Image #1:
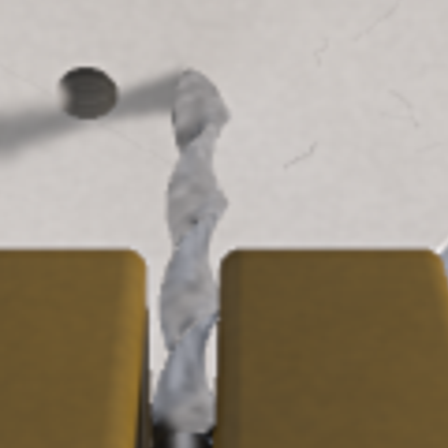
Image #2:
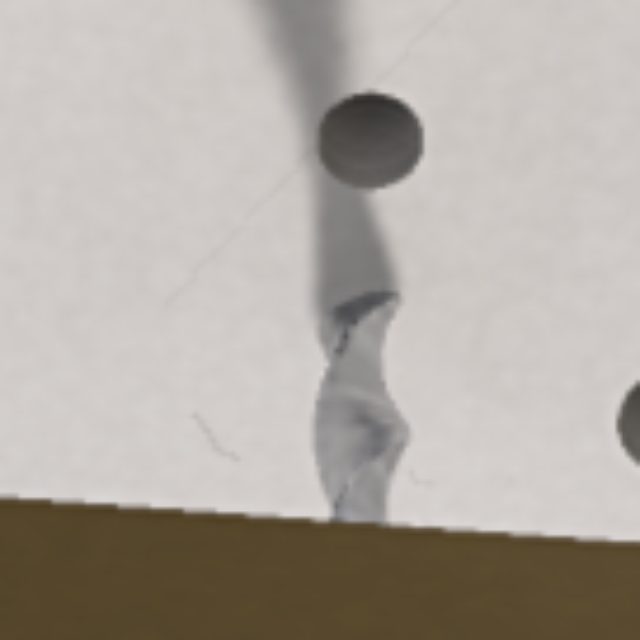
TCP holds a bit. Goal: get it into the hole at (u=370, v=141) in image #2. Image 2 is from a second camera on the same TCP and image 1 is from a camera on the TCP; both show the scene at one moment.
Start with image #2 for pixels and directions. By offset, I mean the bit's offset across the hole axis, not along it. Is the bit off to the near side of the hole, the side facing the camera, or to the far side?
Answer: far
